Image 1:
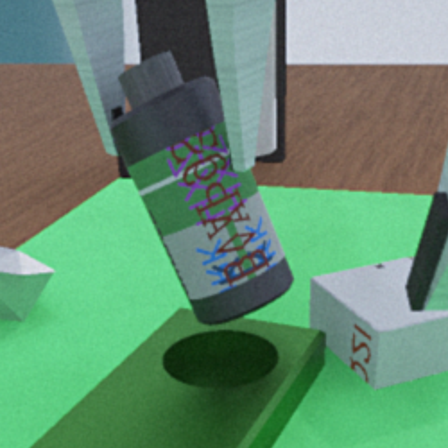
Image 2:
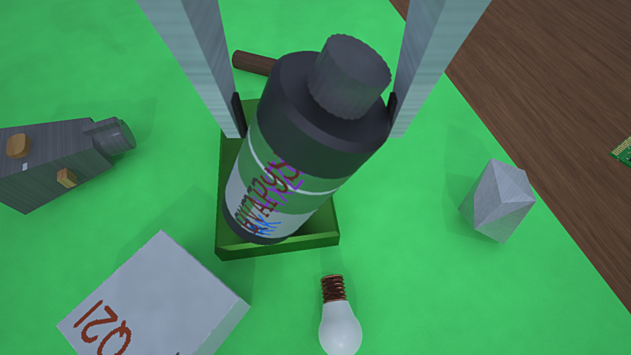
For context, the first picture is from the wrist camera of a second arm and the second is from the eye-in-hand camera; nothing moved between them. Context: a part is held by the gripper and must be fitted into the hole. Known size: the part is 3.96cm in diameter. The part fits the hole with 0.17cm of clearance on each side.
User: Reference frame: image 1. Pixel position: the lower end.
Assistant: (247,303)
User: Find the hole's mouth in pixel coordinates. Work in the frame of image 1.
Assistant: (220,357)
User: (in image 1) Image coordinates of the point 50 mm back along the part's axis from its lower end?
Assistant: (192,176)
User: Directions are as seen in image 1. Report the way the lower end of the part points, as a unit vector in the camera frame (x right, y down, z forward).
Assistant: [0.41, 0.86, 0.31]
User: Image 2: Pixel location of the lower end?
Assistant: (262,207)
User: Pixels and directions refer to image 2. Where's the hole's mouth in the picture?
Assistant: (268,185)
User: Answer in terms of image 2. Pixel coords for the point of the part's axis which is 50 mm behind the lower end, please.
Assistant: (301,148)
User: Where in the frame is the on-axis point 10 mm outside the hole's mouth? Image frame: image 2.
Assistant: (266,176)
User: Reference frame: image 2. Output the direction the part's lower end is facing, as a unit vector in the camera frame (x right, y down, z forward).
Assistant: [-0.42, 0.51, 0.75]
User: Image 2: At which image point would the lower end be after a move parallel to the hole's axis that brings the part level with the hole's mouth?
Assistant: (265,218)
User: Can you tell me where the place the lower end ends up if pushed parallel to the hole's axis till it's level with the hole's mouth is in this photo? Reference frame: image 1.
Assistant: (248,333)
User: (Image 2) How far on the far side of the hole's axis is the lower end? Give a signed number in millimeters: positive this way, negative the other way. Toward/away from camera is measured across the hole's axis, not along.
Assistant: -19.4
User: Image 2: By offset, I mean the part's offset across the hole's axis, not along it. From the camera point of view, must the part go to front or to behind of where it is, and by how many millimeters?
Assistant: To behind, 19.4 mm
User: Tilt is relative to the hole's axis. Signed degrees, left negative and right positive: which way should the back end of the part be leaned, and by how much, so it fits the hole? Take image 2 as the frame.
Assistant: -24°
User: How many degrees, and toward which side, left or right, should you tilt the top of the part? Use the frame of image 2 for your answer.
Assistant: 24 degrees, left
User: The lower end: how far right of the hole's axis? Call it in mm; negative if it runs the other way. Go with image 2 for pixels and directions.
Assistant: -6.6
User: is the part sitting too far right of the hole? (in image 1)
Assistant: yes
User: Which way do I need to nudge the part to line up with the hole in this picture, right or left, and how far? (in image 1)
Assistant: Left, 10.7 mm
